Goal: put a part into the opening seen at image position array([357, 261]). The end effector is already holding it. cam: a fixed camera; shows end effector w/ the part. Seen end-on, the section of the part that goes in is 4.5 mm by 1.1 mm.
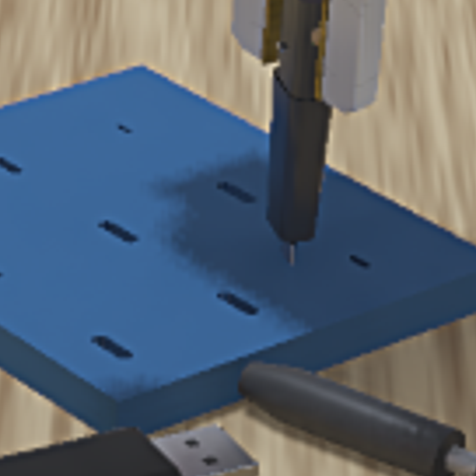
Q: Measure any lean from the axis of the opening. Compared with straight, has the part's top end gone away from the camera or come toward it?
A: Toward
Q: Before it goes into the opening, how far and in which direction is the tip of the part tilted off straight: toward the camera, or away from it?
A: 4° away from the camera
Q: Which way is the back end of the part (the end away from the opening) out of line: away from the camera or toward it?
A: Toward it
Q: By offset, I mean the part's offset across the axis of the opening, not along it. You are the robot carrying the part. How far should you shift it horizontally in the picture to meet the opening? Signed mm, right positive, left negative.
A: +10.3 mm
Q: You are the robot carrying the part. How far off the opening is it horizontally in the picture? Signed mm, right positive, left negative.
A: -10.3 mm
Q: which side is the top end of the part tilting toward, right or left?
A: right
